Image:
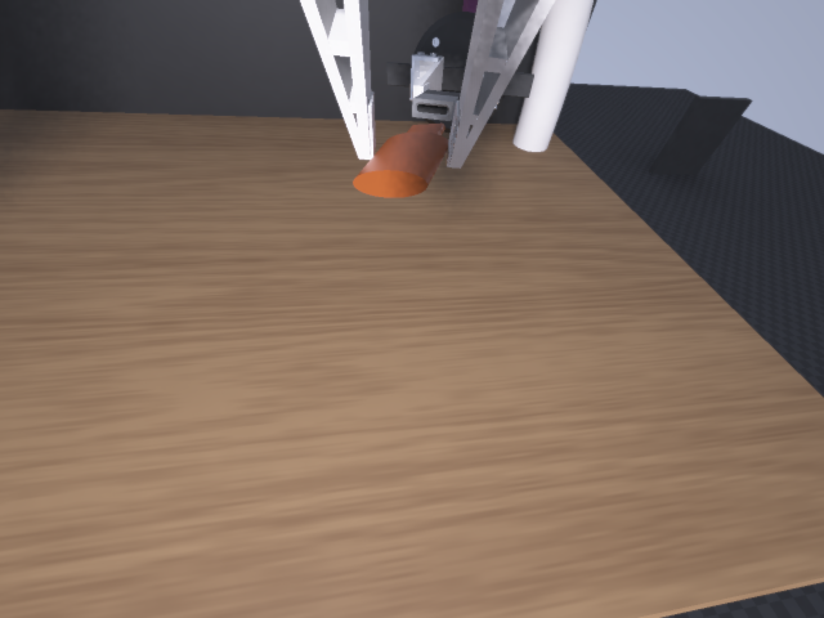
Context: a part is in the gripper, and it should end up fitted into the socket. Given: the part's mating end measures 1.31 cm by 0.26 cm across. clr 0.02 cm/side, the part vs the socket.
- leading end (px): [428, 127]
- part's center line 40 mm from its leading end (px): [392, 180]
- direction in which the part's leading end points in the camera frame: [0.30, -0.74, 0.61]
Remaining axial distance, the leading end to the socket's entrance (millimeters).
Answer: Unclear when looking along the axis: probably 16 to 34 mm. A look from the side would settle it.
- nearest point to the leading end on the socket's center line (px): [419, 120]
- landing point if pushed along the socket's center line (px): [439, 115]
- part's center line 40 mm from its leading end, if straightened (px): [400, 156]
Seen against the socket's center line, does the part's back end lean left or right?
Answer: left
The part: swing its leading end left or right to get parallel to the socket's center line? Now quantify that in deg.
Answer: left, 4 degrees
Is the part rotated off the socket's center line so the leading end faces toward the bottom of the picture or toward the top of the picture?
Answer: up
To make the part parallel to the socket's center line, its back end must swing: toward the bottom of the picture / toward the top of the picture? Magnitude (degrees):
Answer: up, 10 degrees
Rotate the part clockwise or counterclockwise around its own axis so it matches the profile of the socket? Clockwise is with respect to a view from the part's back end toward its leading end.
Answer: clockwise
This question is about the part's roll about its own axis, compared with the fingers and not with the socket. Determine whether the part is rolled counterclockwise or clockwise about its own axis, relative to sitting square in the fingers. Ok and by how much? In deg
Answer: counterclockwise, 14 degrees
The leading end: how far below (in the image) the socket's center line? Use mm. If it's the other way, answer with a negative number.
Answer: +2
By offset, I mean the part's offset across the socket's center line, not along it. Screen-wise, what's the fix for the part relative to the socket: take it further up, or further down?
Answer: Take it further up on the screen.
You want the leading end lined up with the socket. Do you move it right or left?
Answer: left
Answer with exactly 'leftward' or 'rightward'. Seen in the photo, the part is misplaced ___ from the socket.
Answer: rightward
